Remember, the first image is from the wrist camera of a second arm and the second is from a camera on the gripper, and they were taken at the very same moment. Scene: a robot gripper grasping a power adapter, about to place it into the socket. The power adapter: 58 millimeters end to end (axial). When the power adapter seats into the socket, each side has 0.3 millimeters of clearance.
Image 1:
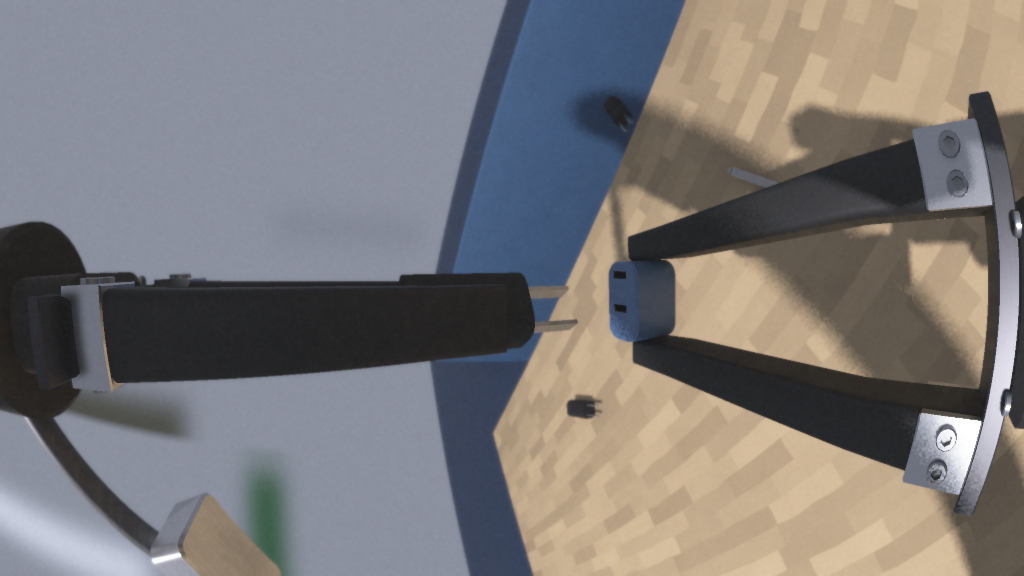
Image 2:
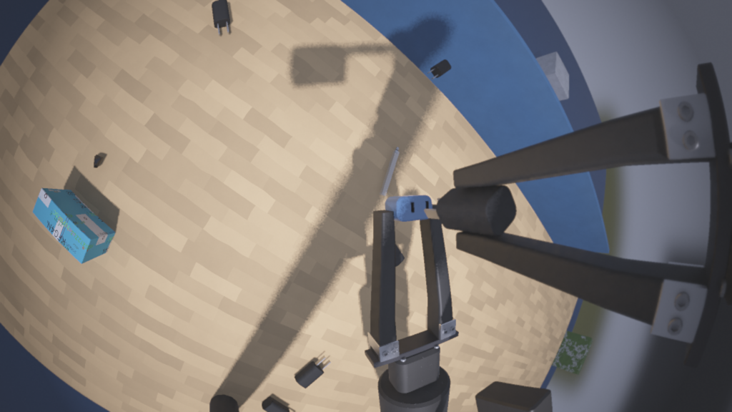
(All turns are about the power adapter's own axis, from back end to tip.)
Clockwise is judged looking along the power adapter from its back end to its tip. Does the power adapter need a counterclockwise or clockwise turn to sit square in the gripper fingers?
Clockwise
